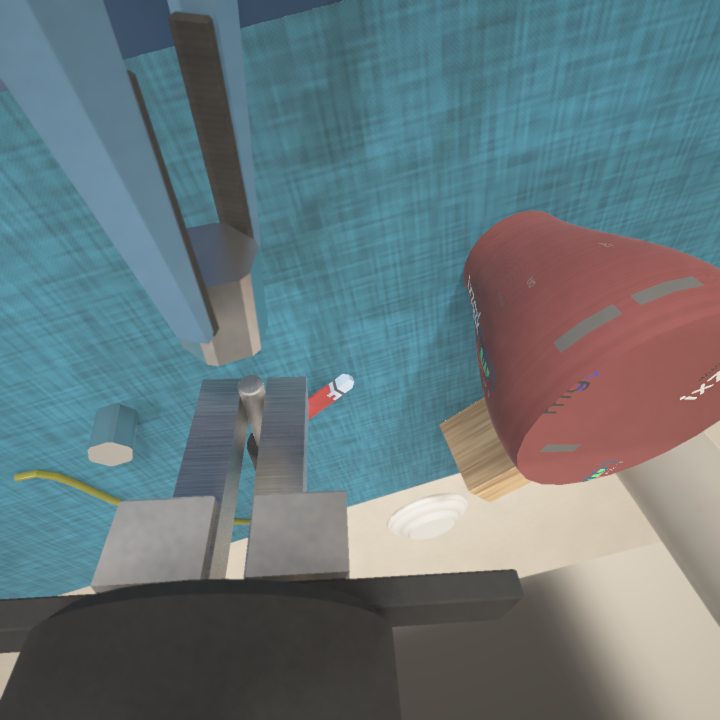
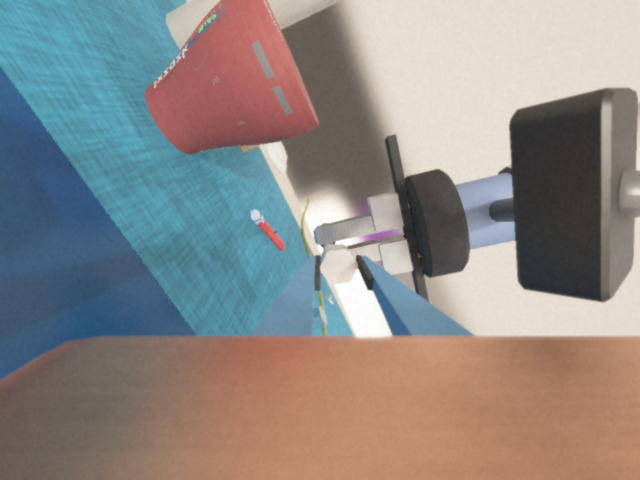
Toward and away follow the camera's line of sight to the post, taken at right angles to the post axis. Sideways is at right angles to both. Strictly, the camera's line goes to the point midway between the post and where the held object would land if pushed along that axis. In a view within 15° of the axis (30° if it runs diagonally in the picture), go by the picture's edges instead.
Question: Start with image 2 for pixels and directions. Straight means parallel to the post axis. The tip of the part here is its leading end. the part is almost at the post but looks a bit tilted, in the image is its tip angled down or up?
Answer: its tip is angled down.
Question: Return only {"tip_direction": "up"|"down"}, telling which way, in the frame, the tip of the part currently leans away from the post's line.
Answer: {"tip_direction": "down"}
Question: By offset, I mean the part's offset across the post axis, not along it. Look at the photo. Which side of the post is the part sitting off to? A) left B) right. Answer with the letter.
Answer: B
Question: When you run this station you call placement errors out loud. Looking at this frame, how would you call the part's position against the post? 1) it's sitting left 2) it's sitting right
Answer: 2
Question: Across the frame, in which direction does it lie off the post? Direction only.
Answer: right
